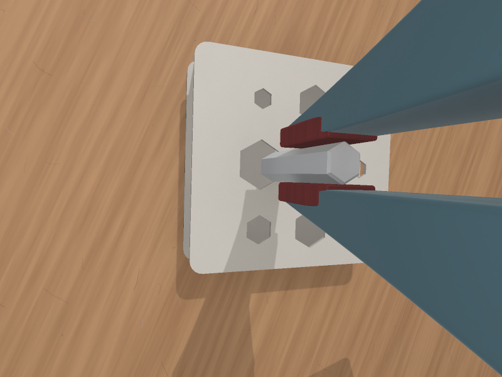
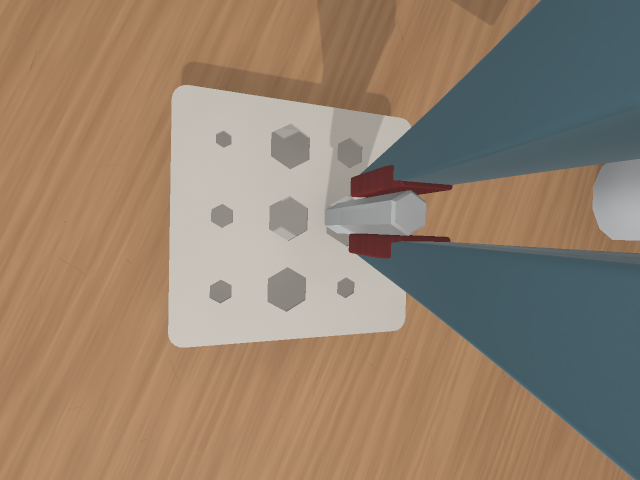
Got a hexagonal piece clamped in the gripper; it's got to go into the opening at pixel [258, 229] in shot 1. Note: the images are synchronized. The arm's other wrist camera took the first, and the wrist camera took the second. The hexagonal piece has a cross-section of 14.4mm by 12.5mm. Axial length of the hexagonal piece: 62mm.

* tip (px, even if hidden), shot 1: (272, 167)
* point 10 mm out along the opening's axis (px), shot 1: (266, 233)
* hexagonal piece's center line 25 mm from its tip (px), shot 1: (294, 165)
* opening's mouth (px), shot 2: (350, 152)
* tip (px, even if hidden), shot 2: (336, 218)
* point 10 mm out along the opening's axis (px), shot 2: (358, 148)
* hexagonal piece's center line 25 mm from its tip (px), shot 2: (359, 216)
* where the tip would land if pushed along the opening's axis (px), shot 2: (336, 218)
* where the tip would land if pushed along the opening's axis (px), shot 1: (271, 167)
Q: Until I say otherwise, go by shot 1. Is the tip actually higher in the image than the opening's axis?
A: yes
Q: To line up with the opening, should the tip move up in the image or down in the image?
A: down
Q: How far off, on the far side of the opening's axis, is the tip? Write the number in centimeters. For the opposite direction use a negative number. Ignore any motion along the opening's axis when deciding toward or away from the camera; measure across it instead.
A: 0.0
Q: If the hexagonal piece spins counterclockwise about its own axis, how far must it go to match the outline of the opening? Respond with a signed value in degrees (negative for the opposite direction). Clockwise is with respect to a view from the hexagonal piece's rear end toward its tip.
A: 0
